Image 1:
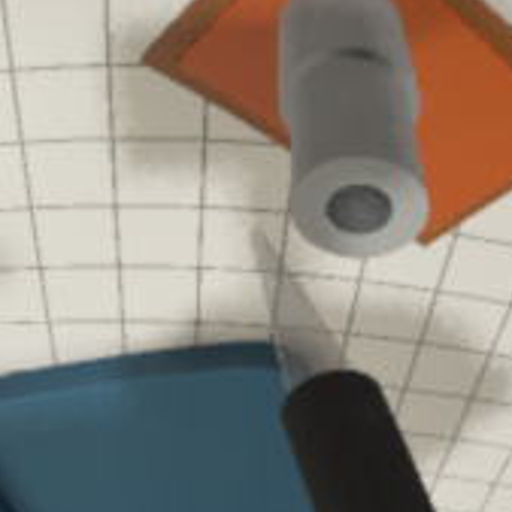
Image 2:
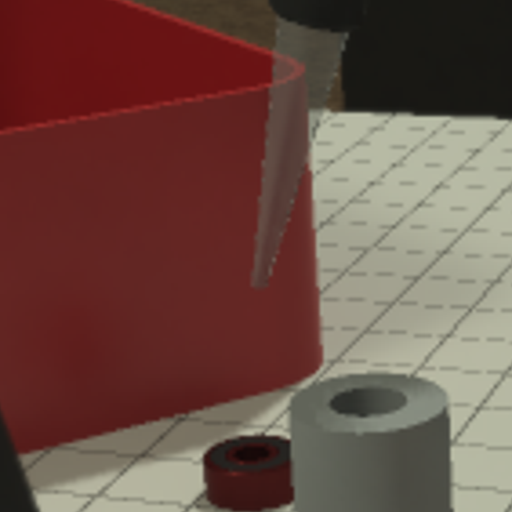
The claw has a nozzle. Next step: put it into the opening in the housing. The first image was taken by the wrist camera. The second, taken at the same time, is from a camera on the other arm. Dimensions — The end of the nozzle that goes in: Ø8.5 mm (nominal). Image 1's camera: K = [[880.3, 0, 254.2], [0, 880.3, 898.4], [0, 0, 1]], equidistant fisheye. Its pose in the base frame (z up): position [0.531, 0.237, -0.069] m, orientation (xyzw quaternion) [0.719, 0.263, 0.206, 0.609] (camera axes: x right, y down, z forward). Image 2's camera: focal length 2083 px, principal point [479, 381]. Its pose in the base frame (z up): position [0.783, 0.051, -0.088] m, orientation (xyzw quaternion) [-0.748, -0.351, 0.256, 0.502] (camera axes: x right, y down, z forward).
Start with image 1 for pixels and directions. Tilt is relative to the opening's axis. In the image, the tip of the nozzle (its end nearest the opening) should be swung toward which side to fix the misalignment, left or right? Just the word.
right
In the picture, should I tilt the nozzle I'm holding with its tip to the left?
No
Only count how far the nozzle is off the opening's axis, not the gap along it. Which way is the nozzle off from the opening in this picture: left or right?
left
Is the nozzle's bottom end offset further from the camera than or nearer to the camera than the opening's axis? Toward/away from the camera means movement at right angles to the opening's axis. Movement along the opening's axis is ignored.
Nearer
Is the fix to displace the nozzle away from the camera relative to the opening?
Yes
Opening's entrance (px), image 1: [359, 209]
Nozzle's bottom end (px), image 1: [255, 233]
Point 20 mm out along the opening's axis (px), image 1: [366, 293]
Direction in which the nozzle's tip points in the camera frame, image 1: [-0.23, -0.95, 0.21]
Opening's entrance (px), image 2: [368, 401]
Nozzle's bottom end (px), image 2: [258, 286]
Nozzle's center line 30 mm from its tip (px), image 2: [307, 50]
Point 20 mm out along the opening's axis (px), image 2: [359, 244]
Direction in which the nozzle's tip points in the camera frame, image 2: [-0.23, 0.90, 0.37]
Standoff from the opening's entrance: 12.7 mm
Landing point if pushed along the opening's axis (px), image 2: [265, 383]
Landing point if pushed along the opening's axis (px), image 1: [257, 183]
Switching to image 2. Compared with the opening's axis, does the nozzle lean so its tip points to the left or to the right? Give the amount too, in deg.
Left, 14.9°
